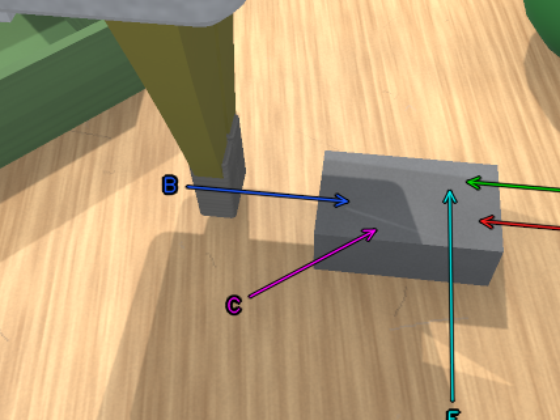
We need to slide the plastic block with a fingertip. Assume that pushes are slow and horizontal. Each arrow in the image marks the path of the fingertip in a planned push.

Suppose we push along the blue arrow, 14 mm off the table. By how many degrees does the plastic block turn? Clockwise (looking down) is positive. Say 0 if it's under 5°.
0
